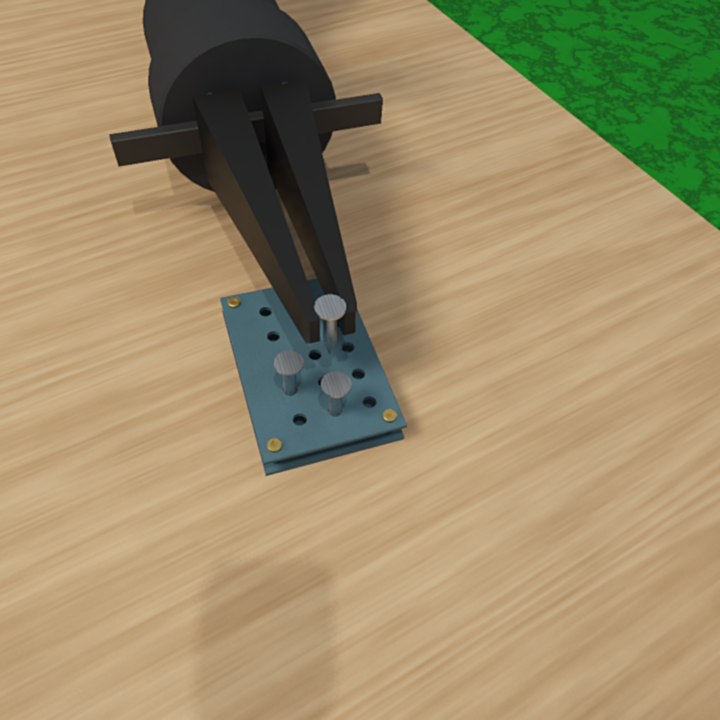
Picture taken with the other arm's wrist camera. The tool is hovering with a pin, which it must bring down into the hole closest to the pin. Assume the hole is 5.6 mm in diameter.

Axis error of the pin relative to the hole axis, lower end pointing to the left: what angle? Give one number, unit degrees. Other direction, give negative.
-1
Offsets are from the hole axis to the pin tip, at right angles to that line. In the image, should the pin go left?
Yes
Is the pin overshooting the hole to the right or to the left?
right
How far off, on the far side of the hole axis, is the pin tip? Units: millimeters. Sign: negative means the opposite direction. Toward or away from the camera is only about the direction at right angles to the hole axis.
3
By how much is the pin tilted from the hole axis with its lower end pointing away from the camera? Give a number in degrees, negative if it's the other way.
1
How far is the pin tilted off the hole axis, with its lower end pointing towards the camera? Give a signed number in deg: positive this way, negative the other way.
-1
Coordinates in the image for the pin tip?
[329, 353]
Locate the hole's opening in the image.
[324, 381]
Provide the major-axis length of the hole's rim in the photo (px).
14 px
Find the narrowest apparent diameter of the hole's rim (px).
11 px
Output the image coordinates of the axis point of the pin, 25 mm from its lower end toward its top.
[330, 312]
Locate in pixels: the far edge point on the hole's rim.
[324, 376]
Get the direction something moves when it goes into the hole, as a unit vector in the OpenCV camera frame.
[-0.05, 0.60, 0.80]
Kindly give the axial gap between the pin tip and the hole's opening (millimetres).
15 mm
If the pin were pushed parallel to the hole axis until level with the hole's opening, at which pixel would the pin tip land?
[329, 376]
